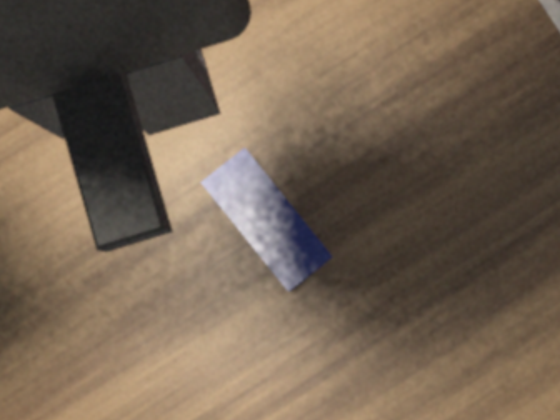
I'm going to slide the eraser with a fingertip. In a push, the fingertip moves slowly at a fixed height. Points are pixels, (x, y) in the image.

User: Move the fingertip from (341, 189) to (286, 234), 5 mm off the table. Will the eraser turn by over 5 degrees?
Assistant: Yes
